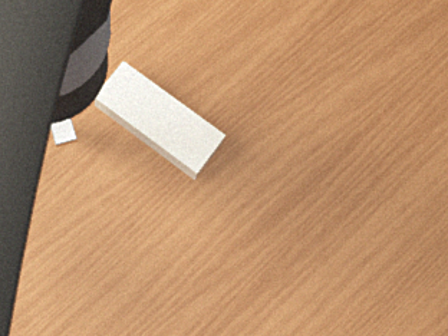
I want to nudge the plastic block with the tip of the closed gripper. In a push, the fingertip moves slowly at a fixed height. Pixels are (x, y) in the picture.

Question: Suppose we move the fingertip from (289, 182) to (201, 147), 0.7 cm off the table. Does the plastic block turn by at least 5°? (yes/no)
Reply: no
